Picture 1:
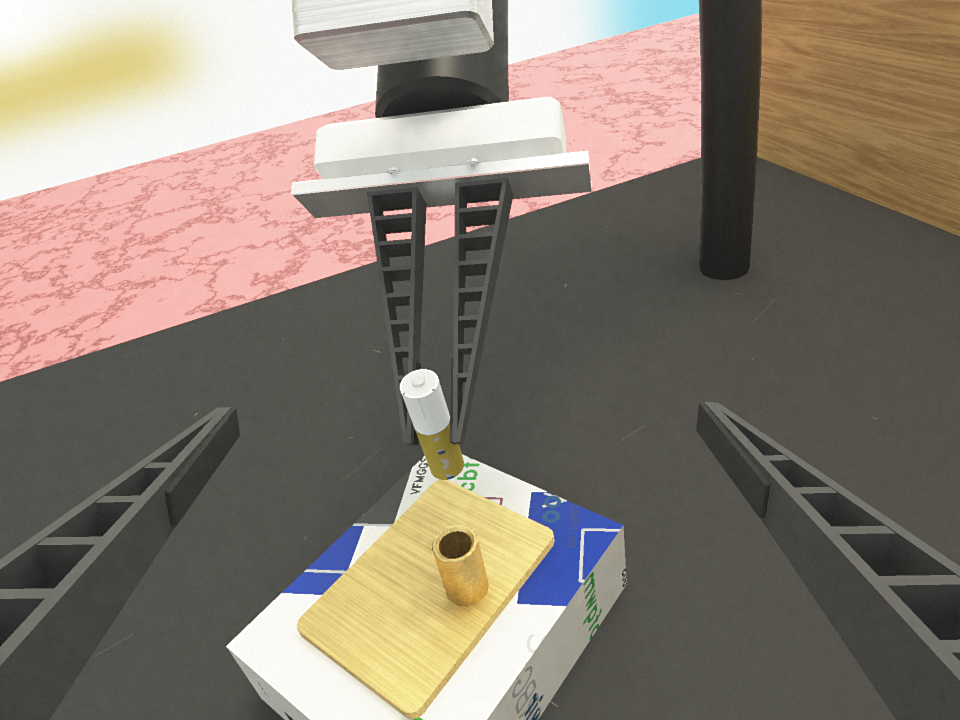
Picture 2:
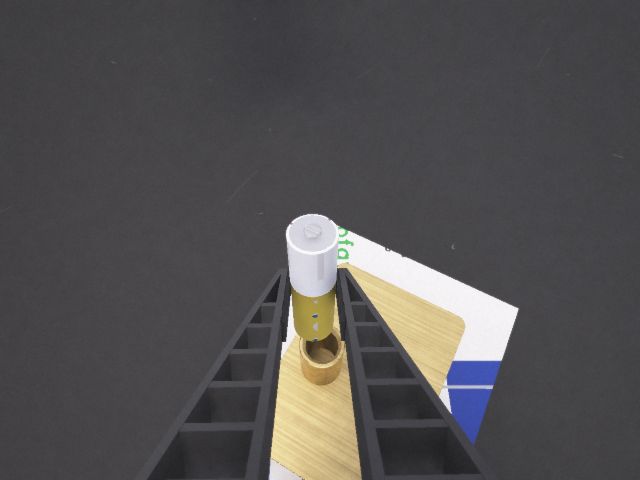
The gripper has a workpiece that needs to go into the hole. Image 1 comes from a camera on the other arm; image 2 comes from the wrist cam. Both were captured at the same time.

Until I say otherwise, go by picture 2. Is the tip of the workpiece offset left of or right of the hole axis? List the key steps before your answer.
Lower end at [313, 323], hole at [321, 344]
Gap along the axis ≈ 41.3 mm
Pushed straight in, it lands at [314, 357]
Its miss has a component of 7.7 px left
Scale that way ≈ 2.25 px/mm
Offset = 7.7 / 2.25 = 3.4 mm
=> left
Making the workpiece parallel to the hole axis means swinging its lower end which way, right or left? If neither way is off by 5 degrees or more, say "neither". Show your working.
Lower end at [313, 323]
50 mm back along its center line: [312, 232]
If it were straight, that would be at [313, 253]
The difference has a component of 1.1 px left
At about 3.78 px/mm, that's 1.1 / 3.78 = 0.3 mm
Its rear end leans asin(0.3 / 50) = 0° that way
=> neither
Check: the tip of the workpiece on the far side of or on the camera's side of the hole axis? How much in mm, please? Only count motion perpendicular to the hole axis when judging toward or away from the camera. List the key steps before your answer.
Picture 2: lower end at [313, 323], hole at [321, 344]
Picture 1: lower end at [447, 466], hole at [454, 542]
Let g be the gap along the axis, d the offset away from picture 2's camera, and s the offset to the right in picture 2
s ≈ -3.4 mm
In picture 2 it looks 7.2 mm out along the axis: 0.31 g + 0.95 d + 0.03 s = 7.2
In picture 1 it looks 30.0 mm out along the axis: 0.65 g - 0.7 d + 0.31 s = 30.0
Solving: g = 41.5 mm, d = -5.8 mm
=> camera's side, 5.8 mm
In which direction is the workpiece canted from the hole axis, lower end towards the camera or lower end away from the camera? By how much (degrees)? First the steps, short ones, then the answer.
If it were straight, the workpiece would be seen about 21° from end-on
It's seen about 29° from end-on
Its rear end leans 29 - 21 = 8° away from the camera, so its lower end points towards the camera
=> towards, 8 degrees
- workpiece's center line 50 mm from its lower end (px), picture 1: [418, 382]
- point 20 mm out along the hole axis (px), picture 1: [446, 512]
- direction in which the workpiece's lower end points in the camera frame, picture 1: [0.17, 0.71, 0.68]
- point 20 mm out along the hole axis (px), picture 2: [322, 328]
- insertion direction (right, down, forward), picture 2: [-0.01, 0.53, 0.85]
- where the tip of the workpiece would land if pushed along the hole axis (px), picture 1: [464, 531]
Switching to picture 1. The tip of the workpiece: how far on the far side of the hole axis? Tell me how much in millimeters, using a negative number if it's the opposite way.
+4.2
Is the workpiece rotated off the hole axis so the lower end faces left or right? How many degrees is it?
right, 3 degrees
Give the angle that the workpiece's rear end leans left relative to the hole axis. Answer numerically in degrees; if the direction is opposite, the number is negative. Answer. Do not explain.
+3
